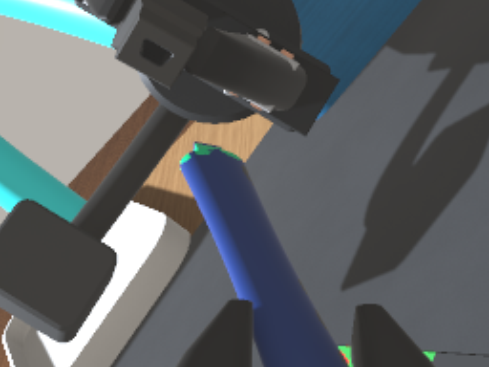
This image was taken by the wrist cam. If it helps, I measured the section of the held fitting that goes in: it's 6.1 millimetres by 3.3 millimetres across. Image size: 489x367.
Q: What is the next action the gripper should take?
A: Swing the held fitting's rear end 16° to the left and 2° nearer to the camera, pivoting on its tip. Turn it 11° clockwise, as seen from its rear end. Shift the held fitting 13.4 mm to the left and 9.0 mm nearer to the camera. Then slide it straight in.
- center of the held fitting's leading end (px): [205, 150]
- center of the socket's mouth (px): [154, 53]
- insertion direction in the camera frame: [0.01, -0.43, 0.90]
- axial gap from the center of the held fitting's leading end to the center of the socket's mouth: 25.5 mm
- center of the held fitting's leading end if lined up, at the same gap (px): [143, 99]
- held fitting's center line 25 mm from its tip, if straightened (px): [201, 215]
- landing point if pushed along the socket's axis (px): [209, 100]
